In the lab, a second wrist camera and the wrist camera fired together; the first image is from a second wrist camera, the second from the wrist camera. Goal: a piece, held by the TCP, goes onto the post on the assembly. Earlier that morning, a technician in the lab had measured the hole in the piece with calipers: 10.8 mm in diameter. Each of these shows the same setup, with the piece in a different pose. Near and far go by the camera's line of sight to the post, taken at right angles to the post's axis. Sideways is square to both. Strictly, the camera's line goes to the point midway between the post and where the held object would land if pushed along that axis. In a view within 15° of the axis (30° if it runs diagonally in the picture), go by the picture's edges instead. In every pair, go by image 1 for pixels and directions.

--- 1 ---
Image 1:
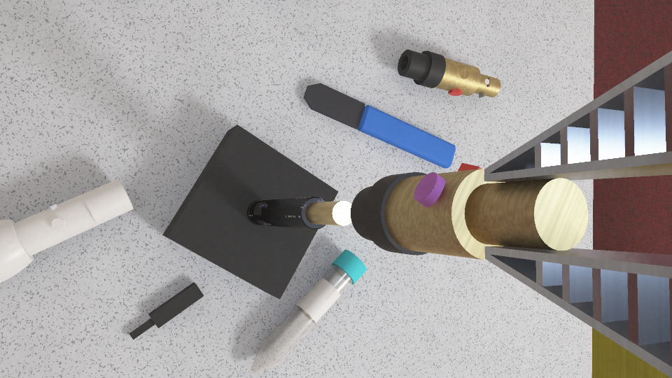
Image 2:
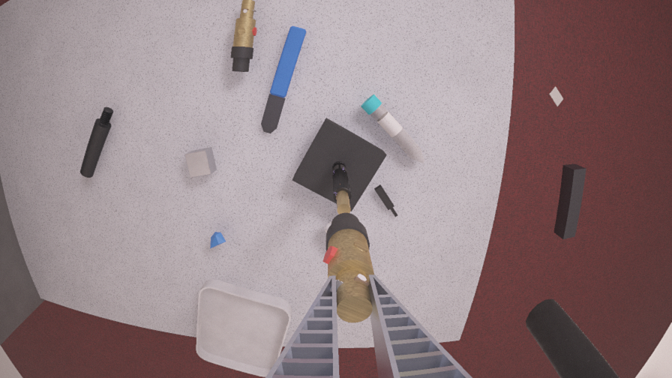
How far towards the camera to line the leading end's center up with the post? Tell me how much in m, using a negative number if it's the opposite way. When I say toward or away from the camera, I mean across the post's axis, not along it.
-0.0003
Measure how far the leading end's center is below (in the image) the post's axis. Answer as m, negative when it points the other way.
0.0000
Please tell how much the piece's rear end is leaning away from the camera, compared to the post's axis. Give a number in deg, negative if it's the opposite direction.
-0.1
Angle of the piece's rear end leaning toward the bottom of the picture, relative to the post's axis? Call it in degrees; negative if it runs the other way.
0.0
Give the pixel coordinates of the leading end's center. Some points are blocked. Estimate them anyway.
(374, 213)
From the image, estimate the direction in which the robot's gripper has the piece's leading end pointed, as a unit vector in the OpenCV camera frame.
[-0.40, 0.04, 0.91]
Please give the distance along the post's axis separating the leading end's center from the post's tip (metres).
0.0269 m

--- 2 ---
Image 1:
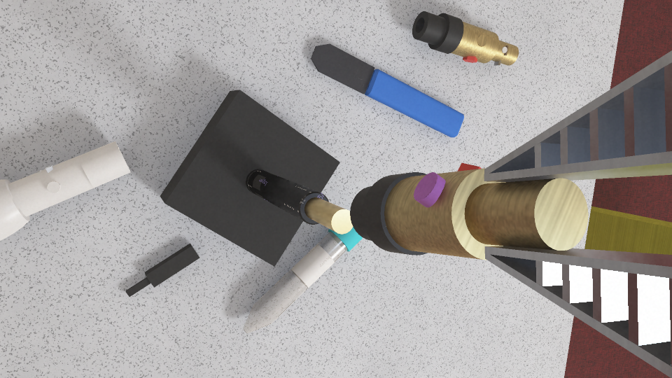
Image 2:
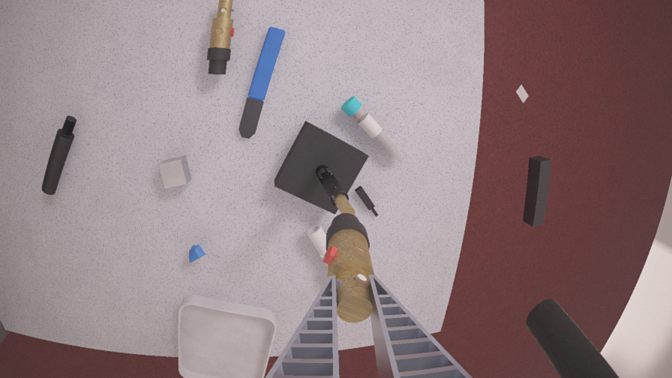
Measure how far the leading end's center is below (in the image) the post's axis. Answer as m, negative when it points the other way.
-0.0075
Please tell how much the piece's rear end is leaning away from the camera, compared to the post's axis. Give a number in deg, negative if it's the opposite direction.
-3.9
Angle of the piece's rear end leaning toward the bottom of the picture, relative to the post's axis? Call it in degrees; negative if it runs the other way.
-9.5
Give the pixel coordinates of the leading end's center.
(374, 213)
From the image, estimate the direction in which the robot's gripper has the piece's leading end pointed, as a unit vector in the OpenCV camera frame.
[-0.40, 0.04, 0.91]
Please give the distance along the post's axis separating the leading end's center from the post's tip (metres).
0.0231 m

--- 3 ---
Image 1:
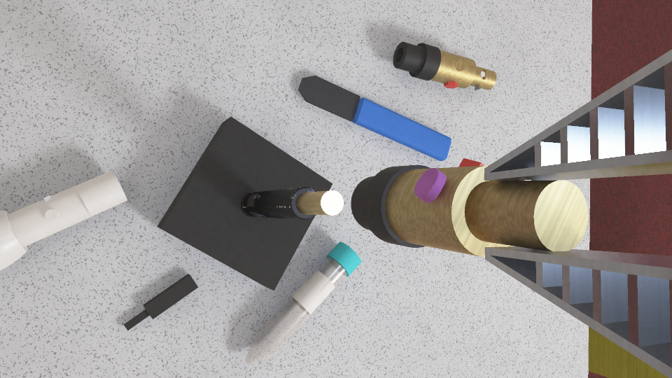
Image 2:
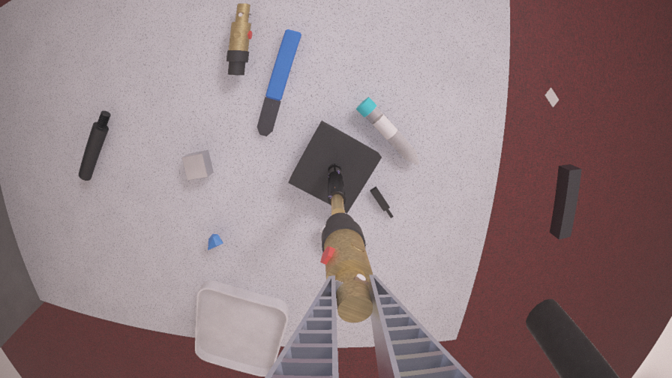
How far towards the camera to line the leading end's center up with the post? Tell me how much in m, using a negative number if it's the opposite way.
0.0041
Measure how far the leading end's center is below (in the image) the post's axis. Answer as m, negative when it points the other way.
0.0005
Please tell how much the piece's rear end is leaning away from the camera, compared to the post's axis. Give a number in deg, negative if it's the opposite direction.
0.0
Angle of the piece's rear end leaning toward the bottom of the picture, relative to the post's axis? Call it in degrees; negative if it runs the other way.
2.3
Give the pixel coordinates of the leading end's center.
(375, 203)
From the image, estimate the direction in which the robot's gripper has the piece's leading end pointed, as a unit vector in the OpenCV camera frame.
[-0.40, -0.01, 0.92]
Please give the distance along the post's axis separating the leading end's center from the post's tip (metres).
0.0292 m

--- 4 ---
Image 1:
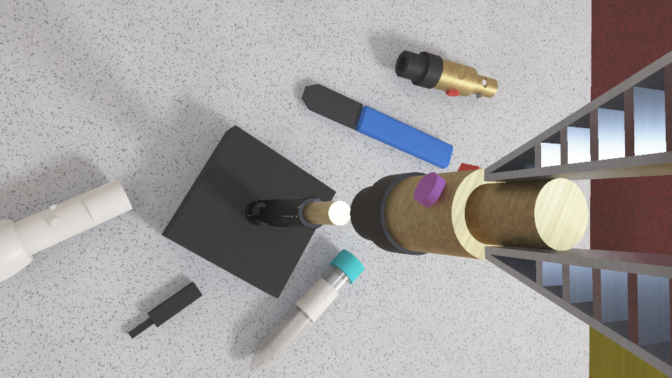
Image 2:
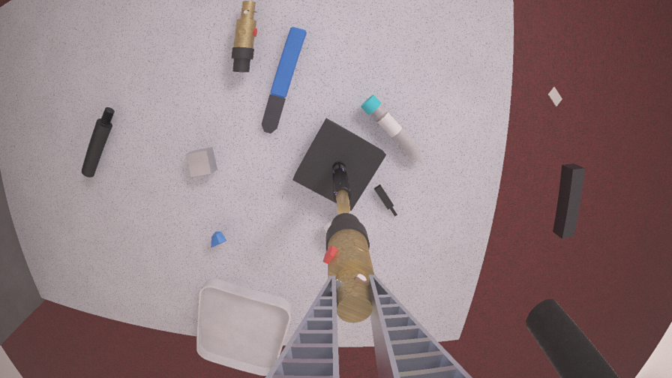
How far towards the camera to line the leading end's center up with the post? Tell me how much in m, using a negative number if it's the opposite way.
0.0000
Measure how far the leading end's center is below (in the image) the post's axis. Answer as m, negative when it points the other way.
0.0000
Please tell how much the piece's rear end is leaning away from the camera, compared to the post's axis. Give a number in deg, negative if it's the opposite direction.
0.0
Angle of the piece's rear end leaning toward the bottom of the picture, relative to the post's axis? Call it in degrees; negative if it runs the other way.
0.0
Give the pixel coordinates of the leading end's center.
(374, 213)
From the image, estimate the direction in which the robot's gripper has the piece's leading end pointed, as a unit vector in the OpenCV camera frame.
[-0.40, 0.04, 0.91]
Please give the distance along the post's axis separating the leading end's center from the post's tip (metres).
0.0296 m

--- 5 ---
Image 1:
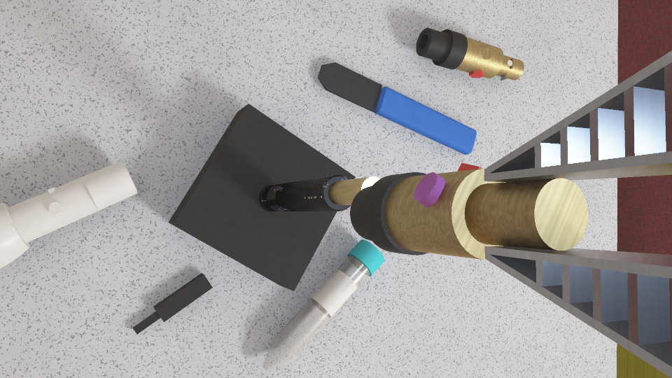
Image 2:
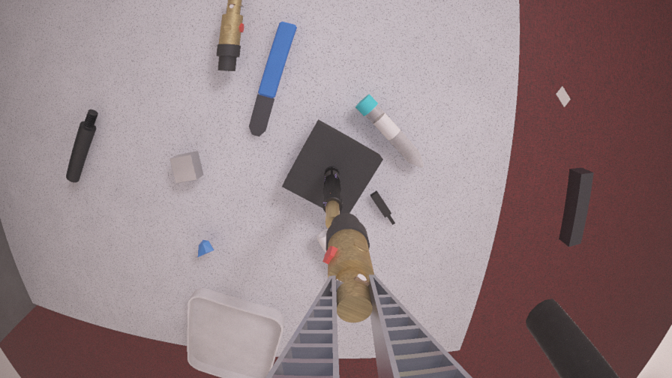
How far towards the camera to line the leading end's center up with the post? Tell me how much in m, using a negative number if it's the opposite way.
-0.0014
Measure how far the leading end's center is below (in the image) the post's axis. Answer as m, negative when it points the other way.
0.0082
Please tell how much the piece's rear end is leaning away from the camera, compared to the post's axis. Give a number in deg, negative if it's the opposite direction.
0.0
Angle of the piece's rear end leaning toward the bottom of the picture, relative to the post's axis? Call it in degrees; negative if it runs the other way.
0.0
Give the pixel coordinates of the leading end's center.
(374, 213)
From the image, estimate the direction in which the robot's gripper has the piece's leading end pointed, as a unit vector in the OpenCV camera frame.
[-0.40, 0.04, 0.91]
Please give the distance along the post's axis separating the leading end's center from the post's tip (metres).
0.0024 m

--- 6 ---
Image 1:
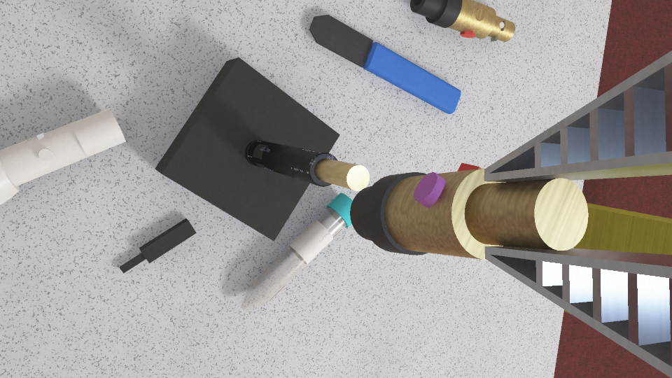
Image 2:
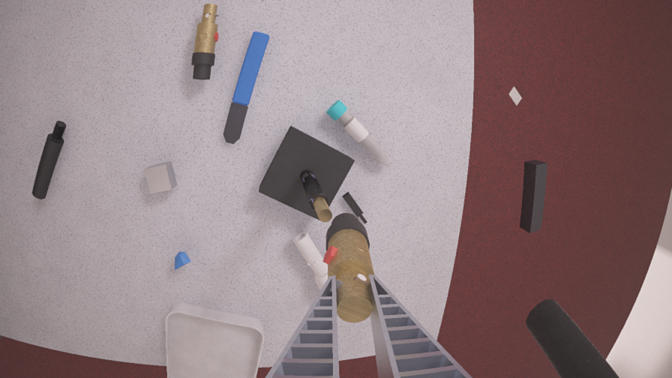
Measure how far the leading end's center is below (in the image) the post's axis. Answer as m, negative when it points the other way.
0.0107
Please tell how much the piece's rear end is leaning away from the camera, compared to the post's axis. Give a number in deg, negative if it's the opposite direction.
-5.1
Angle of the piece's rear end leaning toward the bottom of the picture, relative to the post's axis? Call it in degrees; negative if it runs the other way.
-9.2
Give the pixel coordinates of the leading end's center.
(374, 213)
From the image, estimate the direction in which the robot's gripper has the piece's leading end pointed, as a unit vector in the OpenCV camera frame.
[-0.40, 0.04, 0.91]
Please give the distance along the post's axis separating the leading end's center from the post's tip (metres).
0.0172 m
